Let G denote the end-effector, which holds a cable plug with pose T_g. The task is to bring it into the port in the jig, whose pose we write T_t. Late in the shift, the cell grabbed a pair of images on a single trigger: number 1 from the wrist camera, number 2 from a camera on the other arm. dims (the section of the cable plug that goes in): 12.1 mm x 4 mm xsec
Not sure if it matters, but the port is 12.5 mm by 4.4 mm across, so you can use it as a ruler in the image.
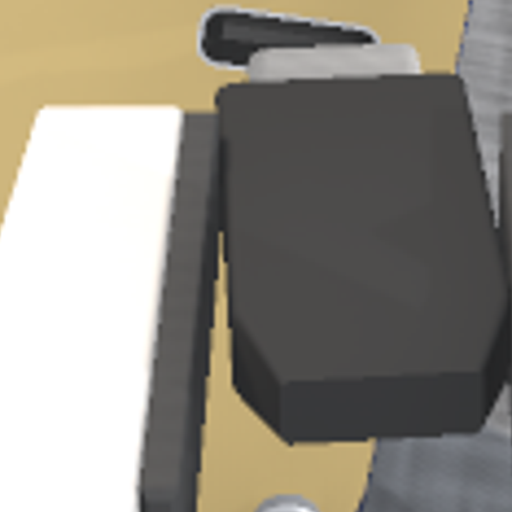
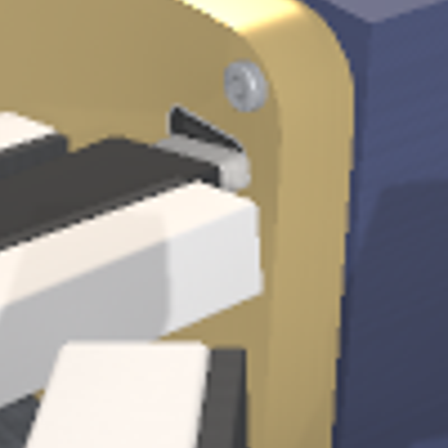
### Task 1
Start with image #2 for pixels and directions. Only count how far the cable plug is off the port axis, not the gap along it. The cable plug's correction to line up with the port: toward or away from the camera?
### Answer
Away

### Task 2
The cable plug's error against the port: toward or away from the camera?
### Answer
Toward

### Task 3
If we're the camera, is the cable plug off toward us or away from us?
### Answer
toward us

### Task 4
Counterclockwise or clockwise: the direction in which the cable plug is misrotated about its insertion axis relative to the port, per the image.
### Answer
counterclockwise

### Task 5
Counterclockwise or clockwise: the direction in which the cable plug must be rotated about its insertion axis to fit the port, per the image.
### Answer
clockwise

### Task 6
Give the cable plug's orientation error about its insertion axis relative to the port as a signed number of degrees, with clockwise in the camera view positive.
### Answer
-10°

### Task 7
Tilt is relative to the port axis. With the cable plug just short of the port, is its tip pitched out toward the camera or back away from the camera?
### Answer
Back away from the camera

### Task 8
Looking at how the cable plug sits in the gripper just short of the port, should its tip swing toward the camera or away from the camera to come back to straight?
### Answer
Its tip should swing 4° toward the camera.

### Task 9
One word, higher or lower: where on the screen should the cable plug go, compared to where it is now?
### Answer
higher

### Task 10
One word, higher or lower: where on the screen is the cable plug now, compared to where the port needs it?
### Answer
lower

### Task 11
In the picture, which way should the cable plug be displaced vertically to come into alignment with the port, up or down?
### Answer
Up
